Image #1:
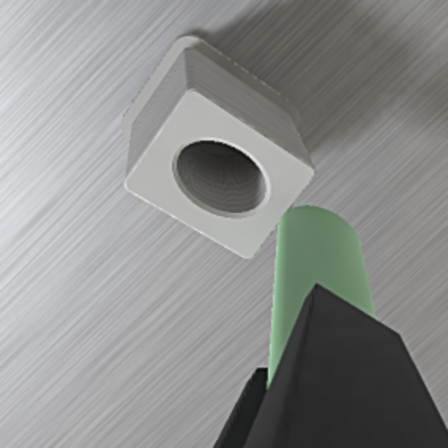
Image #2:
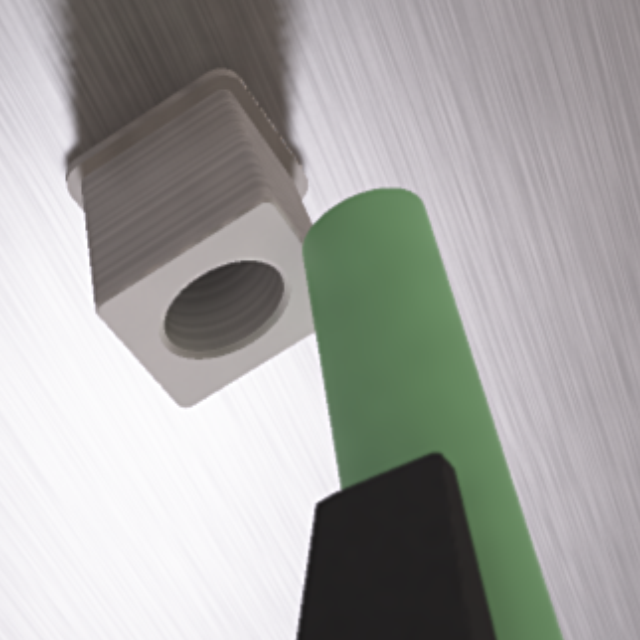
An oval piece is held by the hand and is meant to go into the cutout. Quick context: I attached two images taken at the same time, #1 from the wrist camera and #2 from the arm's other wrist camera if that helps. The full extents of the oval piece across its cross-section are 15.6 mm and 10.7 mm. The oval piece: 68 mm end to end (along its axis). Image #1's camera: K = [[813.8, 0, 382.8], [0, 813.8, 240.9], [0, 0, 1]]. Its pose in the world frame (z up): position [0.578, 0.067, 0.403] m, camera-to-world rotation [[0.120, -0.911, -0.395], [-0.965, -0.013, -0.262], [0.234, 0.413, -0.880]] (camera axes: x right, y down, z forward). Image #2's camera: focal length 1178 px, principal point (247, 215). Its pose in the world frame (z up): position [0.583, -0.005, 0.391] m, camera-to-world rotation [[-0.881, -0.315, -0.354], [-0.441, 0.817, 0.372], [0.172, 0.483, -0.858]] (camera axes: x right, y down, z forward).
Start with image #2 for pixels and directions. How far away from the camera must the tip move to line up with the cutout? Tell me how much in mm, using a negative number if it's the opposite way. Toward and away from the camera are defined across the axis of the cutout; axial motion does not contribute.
4.9
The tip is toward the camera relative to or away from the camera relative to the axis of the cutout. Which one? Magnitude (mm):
Toward, 4.9 mm
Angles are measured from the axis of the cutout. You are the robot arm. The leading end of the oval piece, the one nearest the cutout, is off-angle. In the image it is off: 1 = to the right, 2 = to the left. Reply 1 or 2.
1
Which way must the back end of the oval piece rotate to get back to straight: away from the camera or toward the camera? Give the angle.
Toward the camera, 4°
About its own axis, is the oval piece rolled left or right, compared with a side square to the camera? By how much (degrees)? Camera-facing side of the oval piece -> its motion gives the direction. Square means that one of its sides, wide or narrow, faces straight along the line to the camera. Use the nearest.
Left, 21°
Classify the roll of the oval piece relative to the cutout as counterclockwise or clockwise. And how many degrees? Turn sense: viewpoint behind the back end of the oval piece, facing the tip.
Counterclockwise, 4°
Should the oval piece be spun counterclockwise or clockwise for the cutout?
Clockwise
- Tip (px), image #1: (320, 239)
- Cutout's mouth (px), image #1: (222, 178)
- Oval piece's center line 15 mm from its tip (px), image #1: (322, 274)
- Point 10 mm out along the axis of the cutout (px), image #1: (226, 201)
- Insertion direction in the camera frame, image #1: [-0.23, -0.41, 0.88]
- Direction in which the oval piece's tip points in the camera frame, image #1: [-0.10, -0.36, 0.93]
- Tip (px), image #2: (363, 232)
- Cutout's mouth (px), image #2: (225, 309)
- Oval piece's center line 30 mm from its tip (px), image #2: (407, 419)
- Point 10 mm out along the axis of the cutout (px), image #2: (238, 358)
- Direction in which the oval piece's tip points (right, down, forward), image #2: [-0.06, -0.58, 0.81]
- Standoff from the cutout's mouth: 2.7 mm
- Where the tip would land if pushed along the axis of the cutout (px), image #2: (357, 221)
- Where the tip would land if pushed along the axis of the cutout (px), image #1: (317, 233)
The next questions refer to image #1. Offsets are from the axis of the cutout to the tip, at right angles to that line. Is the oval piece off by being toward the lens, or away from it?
Away from the lens, 14.4 mm.
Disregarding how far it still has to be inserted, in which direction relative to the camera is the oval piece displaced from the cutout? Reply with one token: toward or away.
away
